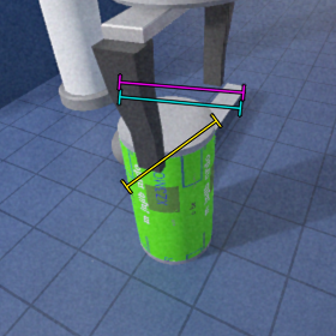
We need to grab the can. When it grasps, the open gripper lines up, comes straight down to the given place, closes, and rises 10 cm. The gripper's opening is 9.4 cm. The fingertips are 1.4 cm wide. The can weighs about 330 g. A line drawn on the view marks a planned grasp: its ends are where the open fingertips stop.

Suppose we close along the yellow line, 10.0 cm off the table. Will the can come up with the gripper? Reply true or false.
true
